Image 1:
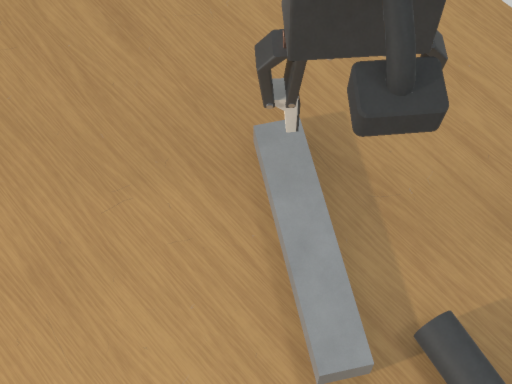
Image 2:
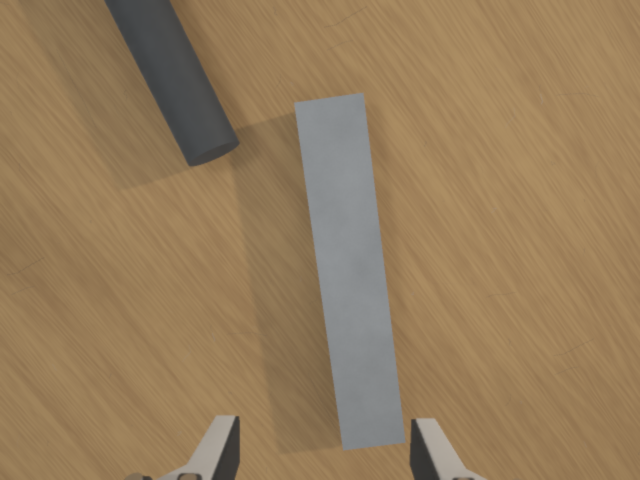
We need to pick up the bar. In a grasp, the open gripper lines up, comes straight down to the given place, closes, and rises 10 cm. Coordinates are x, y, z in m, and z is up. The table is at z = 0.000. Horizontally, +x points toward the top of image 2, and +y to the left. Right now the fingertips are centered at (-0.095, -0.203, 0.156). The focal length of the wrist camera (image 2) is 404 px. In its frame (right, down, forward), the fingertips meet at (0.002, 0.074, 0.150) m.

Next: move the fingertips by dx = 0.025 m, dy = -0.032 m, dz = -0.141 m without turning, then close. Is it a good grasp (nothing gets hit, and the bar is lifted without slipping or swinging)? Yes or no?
No

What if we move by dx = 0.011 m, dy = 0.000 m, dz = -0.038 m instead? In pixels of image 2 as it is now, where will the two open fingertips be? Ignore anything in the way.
(256, 366) and (392, 368)
